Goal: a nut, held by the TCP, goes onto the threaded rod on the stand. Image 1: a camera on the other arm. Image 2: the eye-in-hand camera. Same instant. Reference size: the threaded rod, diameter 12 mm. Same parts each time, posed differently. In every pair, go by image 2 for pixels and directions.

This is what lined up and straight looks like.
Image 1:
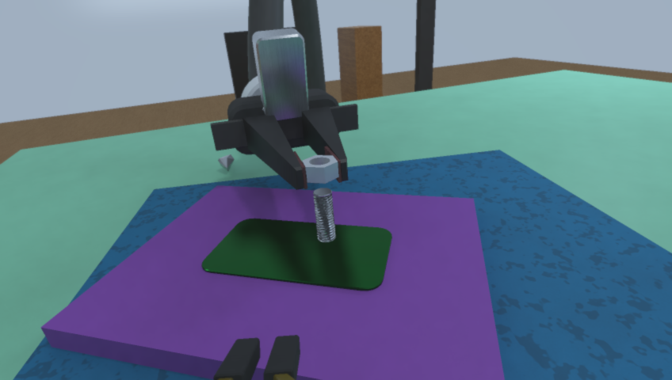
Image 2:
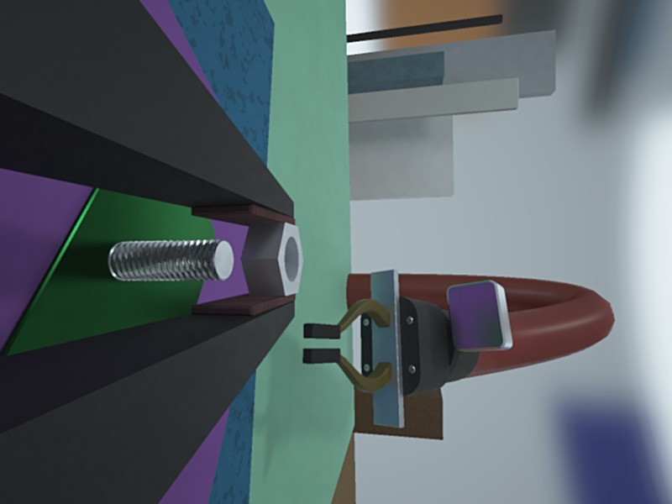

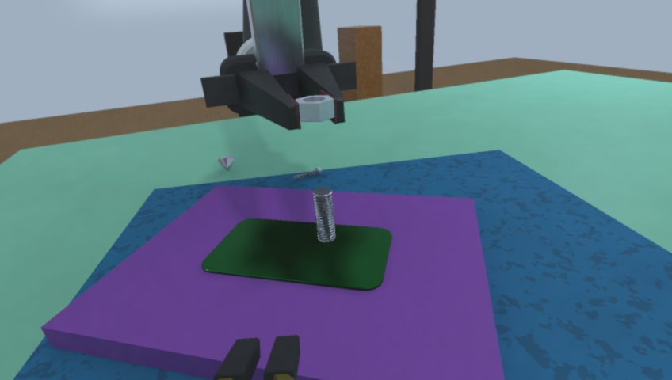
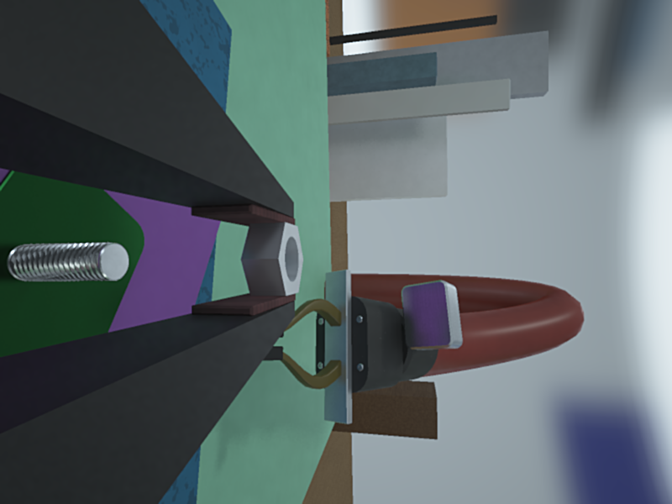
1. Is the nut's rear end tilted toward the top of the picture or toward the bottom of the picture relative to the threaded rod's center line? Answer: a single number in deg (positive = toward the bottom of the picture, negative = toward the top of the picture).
-1
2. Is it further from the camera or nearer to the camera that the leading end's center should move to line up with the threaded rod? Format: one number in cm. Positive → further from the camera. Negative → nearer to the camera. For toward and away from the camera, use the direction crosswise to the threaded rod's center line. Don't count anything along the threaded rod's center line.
0.02
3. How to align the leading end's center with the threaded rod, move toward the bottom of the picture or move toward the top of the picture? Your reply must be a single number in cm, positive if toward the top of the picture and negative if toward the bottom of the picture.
-0.01
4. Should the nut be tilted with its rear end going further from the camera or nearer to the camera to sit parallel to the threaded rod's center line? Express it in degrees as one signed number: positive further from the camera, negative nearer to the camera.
0
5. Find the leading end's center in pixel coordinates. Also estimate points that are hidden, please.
[257, 259]

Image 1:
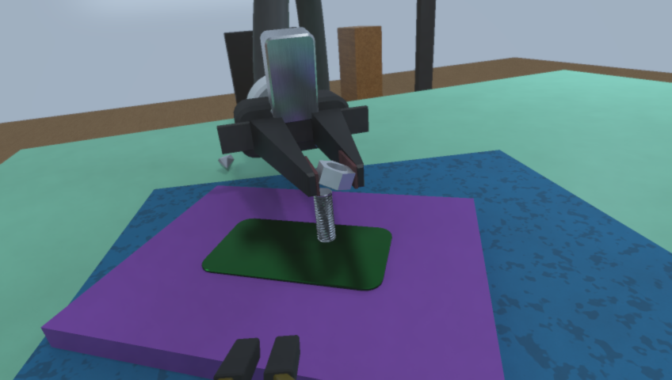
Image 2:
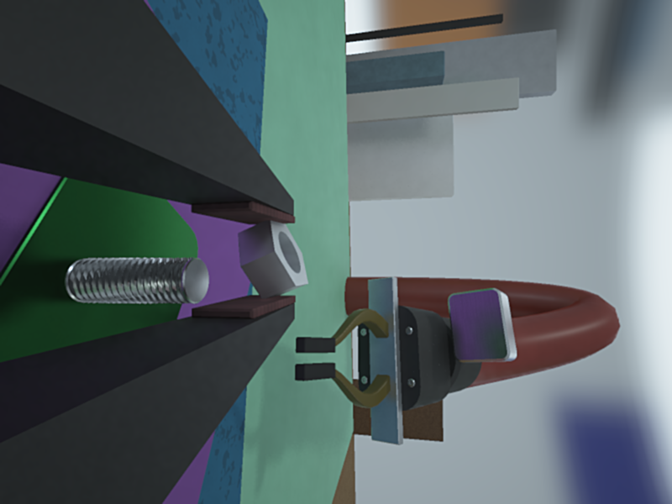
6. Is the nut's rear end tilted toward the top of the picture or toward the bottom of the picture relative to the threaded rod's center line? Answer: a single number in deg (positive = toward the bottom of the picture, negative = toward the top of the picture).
-22
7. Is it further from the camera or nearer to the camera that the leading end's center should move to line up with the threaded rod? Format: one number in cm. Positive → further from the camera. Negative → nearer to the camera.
-1.31
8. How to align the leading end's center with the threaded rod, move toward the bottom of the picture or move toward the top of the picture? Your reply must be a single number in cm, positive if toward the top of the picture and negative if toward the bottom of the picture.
-0.37
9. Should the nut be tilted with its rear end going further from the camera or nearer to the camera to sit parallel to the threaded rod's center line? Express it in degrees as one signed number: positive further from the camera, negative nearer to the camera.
1
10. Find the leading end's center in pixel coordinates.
[258, 266]

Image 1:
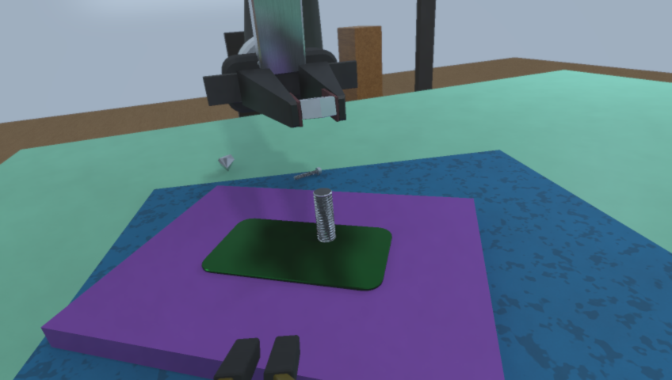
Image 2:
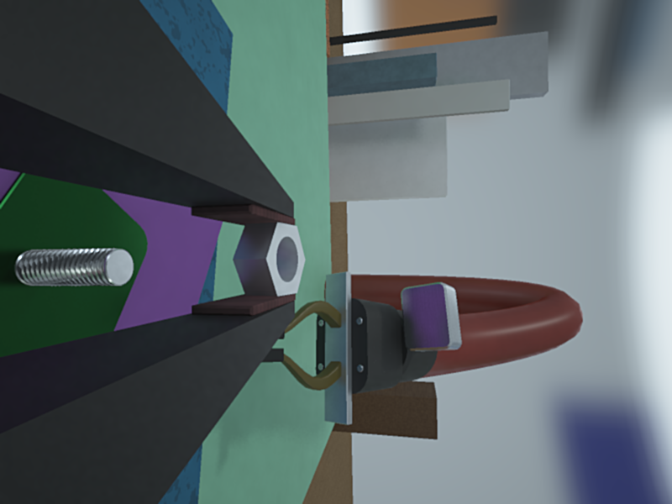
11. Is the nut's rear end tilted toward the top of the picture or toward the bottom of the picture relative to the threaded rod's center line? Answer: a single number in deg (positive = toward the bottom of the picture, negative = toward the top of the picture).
0
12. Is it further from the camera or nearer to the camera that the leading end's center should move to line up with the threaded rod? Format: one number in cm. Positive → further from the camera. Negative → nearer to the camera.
0.23
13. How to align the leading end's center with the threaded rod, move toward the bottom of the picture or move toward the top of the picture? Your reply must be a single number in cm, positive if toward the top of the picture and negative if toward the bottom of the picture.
-0.18
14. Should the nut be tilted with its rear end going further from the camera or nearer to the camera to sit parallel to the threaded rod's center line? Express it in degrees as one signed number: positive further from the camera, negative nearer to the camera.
9
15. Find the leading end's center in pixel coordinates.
[255, 259]

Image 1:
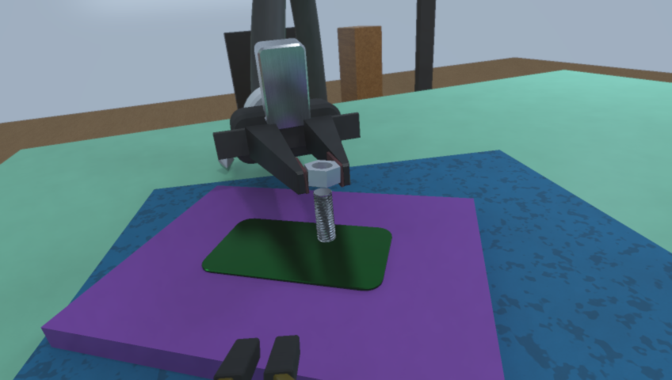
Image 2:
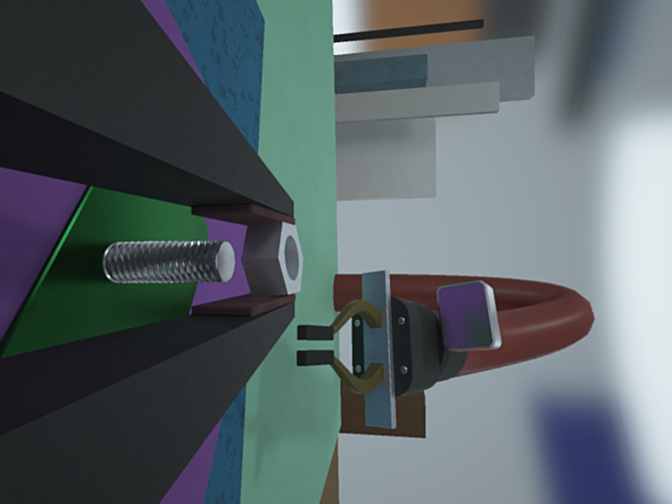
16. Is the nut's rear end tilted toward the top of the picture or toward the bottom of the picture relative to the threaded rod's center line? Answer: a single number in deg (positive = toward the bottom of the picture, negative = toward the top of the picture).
-4
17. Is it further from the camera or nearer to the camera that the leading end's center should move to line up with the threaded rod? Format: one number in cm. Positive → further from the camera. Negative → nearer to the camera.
-0.27
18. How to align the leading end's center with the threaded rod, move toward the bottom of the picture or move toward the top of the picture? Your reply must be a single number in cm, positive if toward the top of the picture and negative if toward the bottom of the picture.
0.00
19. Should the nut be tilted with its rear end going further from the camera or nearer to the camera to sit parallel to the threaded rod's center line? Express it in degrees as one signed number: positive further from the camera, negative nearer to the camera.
2
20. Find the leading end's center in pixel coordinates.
[257, 261]

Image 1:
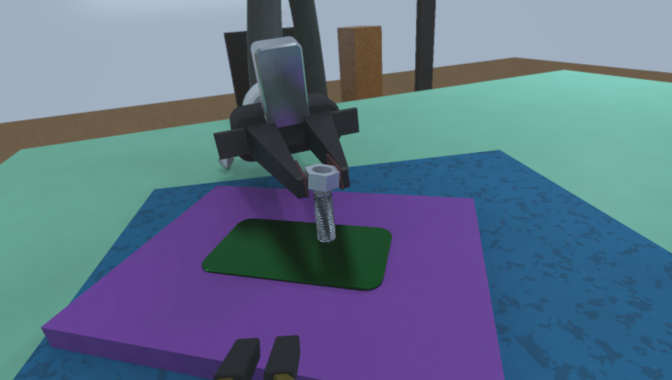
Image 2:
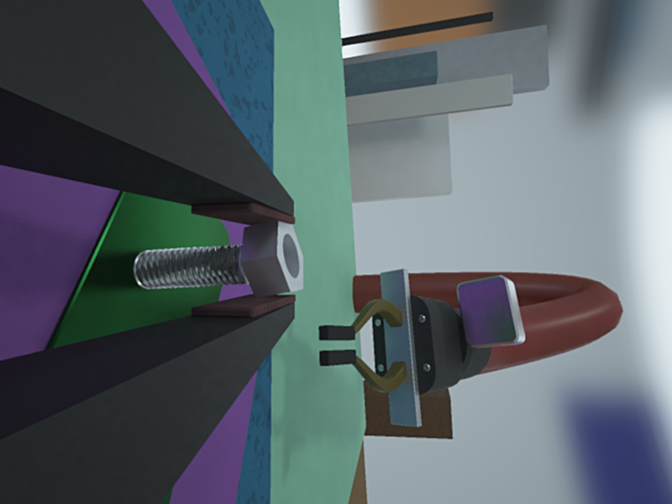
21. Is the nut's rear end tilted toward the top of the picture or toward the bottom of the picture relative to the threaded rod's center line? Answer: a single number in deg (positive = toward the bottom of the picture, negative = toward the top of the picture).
-7
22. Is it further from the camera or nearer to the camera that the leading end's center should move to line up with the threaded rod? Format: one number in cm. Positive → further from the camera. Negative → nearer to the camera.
0.21
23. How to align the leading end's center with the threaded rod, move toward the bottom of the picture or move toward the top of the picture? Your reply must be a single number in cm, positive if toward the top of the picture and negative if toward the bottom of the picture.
-0.03
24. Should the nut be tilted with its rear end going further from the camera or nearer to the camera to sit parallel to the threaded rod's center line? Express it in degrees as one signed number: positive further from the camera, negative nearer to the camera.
0
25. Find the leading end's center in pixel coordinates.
[257, 262]
